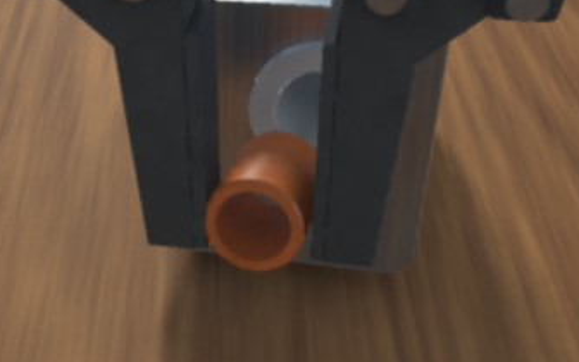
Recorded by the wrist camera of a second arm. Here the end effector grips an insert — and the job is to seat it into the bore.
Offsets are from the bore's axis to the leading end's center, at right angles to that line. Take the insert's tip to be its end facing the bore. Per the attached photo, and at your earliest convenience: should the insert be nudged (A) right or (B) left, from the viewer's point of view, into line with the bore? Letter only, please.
A
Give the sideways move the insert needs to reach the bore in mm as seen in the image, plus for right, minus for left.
+4.2 mm
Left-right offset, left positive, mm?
4.2 mm
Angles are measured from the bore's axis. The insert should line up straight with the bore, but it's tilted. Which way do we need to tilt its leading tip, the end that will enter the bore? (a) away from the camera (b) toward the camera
b
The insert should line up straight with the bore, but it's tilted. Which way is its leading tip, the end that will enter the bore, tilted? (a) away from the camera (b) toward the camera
a
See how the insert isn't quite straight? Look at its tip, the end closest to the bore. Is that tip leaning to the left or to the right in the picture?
Right
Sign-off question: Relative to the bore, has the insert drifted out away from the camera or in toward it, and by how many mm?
Out away from the camera, 4.7 mm
